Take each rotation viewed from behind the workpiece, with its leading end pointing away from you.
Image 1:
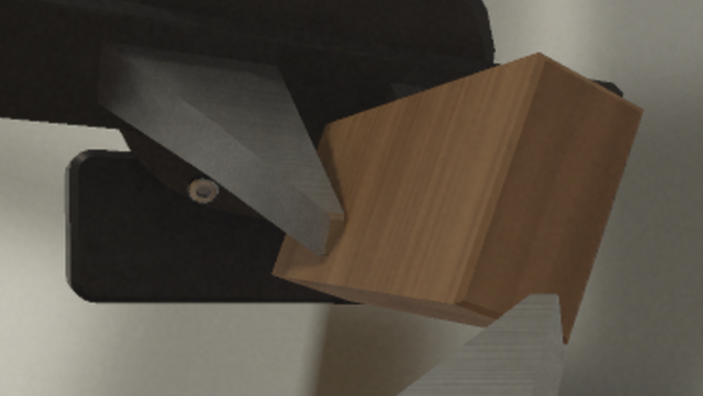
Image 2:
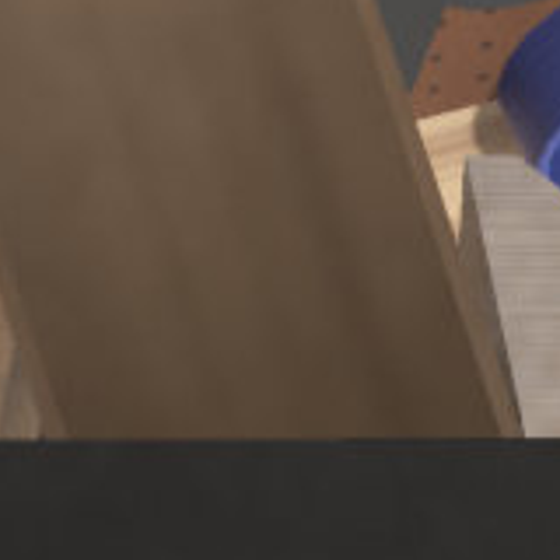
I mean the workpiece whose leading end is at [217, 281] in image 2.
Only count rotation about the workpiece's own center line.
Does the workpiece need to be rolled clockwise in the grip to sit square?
Yes
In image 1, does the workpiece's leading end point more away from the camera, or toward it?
Toward
